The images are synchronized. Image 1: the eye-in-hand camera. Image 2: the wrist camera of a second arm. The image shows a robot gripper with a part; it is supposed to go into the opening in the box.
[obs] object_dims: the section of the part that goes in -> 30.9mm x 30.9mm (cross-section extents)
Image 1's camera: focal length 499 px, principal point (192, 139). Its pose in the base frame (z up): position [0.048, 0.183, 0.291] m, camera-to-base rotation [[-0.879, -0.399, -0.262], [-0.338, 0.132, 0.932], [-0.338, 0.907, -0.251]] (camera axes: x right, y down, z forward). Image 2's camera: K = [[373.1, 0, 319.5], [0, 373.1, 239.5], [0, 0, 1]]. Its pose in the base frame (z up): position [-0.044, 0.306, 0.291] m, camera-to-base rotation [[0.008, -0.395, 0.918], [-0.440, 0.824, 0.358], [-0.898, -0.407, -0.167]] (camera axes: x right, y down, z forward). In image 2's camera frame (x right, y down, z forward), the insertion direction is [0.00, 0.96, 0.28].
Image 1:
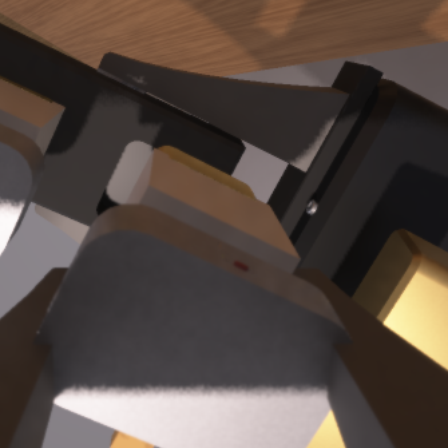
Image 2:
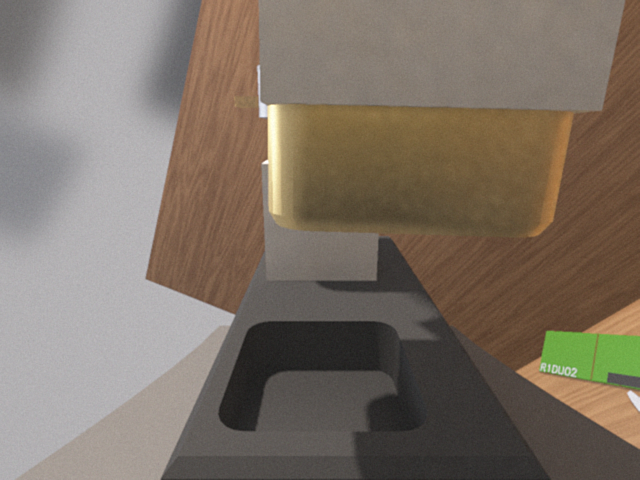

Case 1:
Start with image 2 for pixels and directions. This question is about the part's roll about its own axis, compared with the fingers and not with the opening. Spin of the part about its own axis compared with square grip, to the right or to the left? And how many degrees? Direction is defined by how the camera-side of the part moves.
left, 26.2°
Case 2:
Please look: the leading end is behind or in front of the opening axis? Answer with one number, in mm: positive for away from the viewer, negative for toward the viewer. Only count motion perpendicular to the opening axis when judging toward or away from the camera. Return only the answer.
-5.1
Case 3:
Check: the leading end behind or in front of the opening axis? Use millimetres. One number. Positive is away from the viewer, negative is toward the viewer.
-5.1
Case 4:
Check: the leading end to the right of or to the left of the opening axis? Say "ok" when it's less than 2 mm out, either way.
right
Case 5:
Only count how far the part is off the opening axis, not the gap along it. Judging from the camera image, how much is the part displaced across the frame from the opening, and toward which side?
10.0 mm toward the right
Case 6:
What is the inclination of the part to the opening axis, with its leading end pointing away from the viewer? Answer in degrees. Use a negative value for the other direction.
-1.2
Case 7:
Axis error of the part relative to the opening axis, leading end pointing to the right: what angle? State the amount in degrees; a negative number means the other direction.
-1.3
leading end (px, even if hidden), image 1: (183, 211)
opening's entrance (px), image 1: (152, 195)
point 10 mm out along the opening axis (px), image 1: (152, 206)
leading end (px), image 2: (390, 208)
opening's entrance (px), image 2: (322, 363)
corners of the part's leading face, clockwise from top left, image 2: (295, 191), (459, 195), (556, 238), (270, 230)
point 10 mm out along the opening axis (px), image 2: (322, 313)
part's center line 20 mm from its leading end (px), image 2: (402, 52)
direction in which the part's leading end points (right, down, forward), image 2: [-0.03, 0.96, 0.26]
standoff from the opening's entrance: 29.4 mm
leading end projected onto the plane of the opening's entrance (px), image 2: (380, 385)
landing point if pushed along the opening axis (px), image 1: (181, 179)
